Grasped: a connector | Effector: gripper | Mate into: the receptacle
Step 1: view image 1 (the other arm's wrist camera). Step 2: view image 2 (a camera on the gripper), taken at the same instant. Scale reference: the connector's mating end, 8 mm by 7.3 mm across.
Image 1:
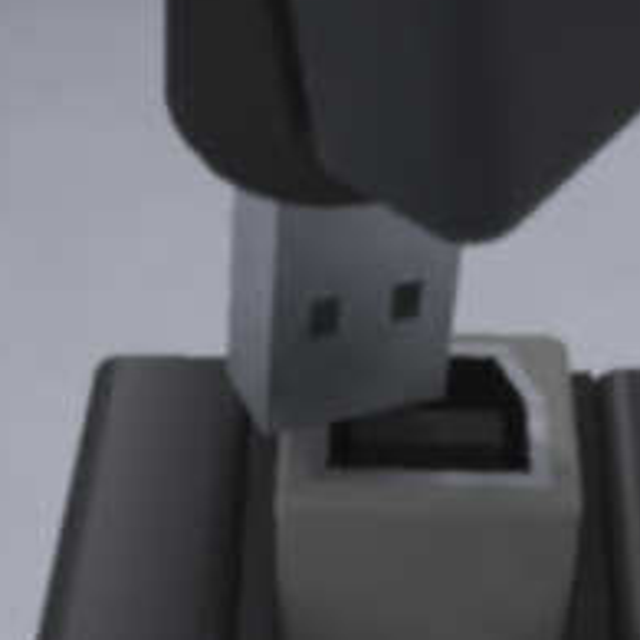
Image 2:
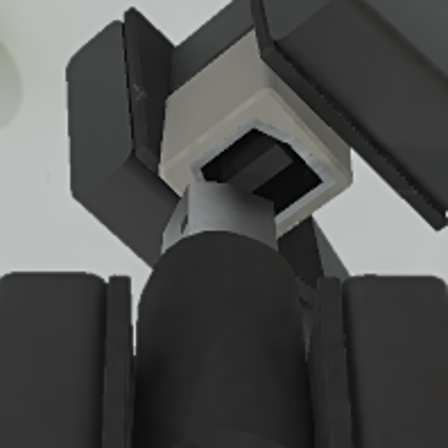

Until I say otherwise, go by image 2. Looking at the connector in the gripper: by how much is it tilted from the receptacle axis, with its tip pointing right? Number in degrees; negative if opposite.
-2
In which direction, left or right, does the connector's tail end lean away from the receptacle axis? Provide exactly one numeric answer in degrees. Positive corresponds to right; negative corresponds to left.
2
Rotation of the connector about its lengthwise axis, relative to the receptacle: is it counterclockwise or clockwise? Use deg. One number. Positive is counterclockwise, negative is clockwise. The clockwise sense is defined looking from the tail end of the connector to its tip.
24
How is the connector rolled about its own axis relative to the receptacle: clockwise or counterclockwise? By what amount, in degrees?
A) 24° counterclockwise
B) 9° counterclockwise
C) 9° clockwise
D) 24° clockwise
A
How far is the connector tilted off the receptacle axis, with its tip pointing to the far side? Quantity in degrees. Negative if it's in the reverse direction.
2
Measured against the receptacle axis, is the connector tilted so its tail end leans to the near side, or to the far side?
near side
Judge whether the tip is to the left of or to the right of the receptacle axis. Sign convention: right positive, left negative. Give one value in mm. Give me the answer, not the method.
-3.5
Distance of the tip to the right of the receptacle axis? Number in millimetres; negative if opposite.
-3.5
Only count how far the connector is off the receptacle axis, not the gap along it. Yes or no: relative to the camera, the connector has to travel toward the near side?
Yes
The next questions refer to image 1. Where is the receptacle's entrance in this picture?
(428, 411)
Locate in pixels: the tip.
(321, 367)
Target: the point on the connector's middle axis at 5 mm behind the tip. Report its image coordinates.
(328, 270)
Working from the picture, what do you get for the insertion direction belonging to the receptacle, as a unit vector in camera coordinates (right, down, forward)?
[-0.02, 0.72, 0.70]
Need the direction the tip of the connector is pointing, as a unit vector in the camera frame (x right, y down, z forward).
[-0.08, 0.71, 0.70]
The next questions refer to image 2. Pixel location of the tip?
(214, 222)
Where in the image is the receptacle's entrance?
(256, 179)
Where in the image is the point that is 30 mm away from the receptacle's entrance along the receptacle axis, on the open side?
(255, 400)
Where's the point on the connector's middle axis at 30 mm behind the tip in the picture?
(222, 442)
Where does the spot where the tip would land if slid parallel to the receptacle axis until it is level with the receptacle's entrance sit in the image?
(215, 208)
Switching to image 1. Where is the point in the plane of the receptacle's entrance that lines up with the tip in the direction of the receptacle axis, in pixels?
(320, 408)
